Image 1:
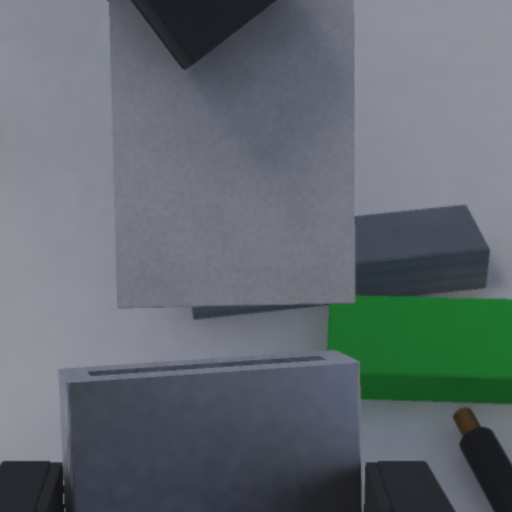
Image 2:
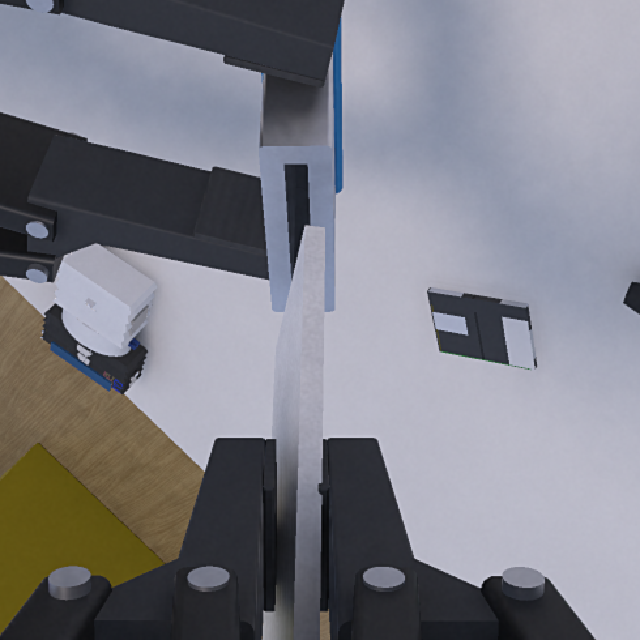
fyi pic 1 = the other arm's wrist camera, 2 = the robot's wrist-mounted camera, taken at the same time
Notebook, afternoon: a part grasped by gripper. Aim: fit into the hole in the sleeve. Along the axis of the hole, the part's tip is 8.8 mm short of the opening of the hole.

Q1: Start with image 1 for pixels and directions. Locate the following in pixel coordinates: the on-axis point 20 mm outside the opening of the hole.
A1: (204, 228)

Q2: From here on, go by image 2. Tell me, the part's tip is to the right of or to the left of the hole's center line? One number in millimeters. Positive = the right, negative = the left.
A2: 0.1

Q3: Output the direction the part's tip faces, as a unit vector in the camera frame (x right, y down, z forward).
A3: [0.03, -0.77, 0.64]

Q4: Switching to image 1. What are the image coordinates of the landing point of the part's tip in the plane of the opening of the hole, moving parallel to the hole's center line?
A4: (237, 363)

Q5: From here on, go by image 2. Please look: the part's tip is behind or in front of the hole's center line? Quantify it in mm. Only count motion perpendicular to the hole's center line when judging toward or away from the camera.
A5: 4.4 mm behind

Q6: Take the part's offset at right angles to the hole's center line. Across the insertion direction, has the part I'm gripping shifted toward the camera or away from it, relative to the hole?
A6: It has shifted away from the camera.

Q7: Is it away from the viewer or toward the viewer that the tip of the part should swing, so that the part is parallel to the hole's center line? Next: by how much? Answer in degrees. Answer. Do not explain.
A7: 1 degree away

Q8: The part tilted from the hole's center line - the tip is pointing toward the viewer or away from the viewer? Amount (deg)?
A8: 1 degree toward

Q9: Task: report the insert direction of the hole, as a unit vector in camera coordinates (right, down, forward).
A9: [0.03, -0.76, 0.65]

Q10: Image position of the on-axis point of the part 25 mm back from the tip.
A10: (294, 416)

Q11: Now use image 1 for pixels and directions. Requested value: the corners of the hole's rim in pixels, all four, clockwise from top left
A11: (87, 371), (319, 355), (326, 359), (90, 376)

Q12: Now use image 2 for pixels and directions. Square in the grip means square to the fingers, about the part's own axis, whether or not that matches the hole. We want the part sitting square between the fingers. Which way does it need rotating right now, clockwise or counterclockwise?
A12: It needs rotating counterclockwise, by 9°.

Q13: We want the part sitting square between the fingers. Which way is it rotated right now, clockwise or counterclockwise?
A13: Right now it's rotated clockwise, by 9°.

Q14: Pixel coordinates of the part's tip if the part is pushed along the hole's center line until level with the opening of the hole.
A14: (300, 252)

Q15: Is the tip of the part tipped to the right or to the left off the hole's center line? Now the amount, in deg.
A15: 0 degrees

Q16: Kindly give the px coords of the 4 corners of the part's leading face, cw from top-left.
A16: (305, 224), (325, 226), (293, 349), (275, 347)

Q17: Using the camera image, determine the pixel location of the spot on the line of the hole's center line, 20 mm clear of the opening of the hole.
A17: (296, 328)

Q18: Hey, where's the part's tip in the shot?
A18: (298, 291)

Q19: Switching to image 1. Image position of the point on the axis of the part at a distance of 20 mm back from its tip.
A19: (233, 166)

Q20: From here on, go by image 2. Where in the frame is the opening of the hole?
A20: (299, 235)

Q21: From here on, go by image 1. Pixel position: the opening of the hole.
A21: (208, 365)

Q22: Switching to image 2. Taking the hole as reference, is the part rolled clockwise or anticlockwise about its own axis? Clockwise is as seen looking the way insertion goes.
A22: clockwise

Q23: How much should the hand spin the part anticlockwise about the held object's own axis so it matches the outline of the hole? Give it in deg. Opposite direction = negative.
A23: 11

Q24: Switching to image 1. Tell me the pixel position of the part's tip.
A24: (235, 304)
